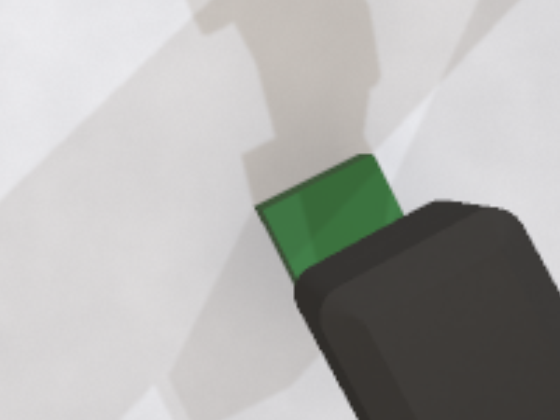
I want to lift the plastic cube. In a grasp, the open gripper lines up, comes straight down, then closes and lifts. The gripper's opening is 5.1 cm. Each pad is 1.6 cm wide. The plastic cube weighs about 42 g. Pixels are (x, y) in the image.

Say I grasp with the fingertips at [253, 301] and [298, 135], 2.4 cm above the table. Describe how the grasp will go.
It slips out as the fingers close.
